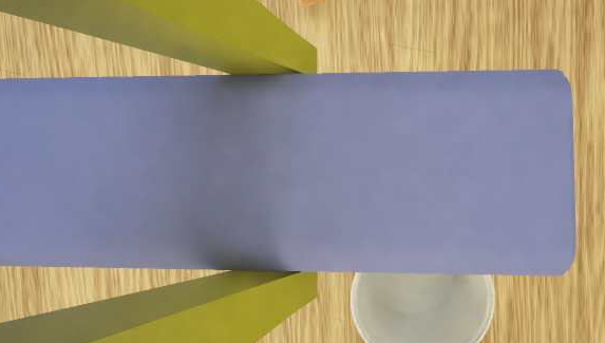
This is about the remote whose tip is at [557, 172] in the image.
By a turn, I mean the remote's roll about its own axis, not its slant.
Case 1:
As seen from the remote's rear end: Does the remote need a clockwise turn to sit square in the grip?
Yes
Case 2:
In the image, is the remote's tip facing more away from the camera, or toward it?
Away
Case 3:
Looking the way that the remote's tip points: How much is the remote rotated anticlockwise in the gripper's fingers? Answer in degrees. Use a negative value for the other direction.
+4
